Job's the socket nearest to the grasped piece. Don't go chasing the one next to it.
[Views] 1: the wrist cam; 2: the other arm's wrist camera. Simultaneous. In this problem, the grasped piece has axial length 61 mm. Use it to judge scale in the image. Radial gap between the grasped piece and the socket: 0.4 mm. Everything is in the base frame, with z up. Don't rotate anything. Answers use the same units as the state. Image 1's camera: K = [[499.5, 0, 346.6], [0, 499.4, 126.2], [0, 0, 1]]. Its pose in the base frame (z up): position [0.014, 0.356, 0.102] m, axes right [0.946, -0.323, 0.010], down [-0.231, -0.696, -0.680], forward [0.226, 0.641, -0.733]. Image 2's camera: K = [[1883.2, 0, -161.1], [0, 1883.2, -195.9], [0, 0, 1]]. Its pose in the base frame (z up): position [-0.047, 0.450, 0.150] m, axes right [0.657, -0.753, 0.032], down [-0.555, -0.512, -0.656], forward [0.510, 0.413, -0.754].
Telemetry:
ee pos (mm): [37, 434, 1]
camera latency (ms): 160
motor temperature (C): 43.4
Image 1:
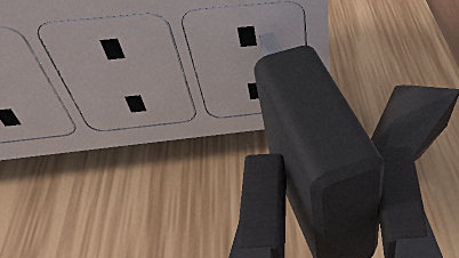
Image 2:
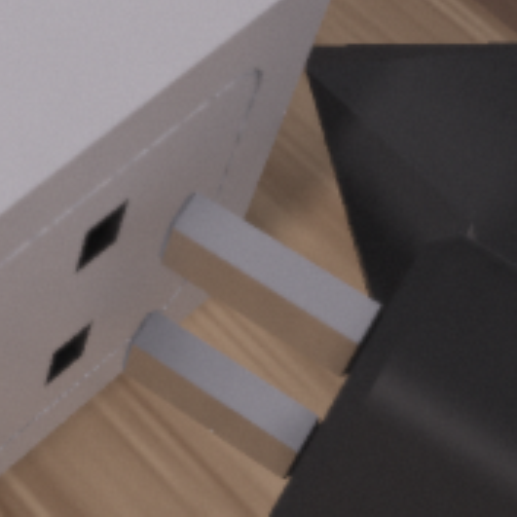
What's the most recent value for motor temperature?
43.4 C
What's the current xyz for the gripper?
[37, 434, 1]
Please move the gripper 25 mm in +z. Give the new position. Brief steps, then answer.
Now at [37, 434, 1]
Move by [0, 0, 25]
x: 37 + 0 = 37
y: 434 + 0 = 434
z: 1 + 25 = 26
Answer: [37, 434, 26]
